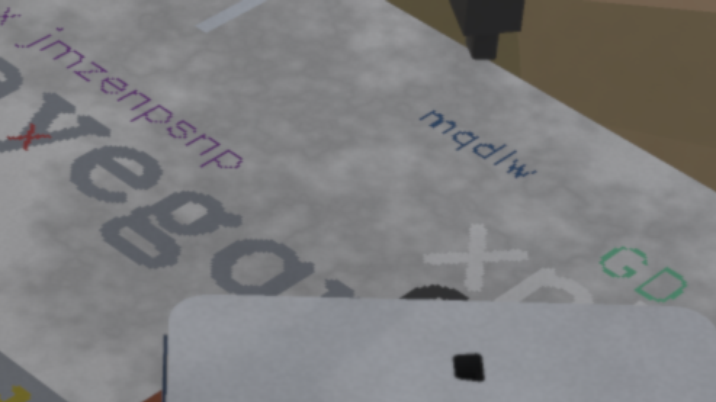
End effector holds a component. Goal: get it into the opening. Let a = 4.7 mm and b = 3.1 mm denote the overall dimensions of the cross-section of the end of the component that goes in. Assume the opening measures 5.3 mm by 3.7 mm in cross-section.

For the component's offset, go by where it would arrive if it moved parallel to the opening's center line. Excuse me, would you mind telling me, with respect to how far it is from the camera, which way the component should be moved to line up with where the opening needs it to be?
Nearer the camera

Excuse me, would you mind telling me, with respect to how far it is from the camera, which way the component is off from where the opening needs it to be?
Too far from the camera

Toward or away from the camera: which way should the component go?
Toward the camera

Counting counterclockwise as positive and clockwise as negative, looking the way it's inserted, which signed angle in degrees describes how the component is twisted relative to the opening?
10°

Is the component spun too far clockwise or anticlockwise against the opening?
anticlockwise

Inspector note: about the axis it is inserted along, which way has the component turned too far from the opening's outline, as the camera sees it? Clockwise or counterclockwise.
counterclockwise

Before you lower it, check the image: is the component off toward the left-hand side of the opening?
Yes

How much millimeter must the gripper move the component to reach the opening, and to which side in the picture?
3.6 mm to the right

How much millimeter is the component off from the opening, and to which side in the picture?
3.6 mm to the left
